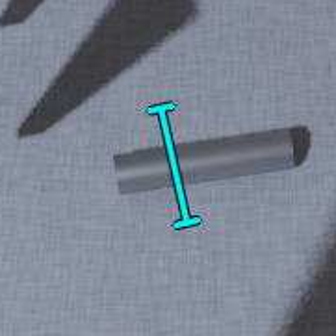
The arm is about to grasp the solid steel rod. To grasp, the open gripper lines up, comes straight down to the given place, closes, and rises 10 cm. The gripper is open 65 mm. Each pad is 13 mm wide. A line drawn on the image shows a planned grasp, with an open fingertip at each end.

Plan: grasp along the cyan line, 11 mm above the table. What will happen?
It's held firmly, and lifts cleanly.
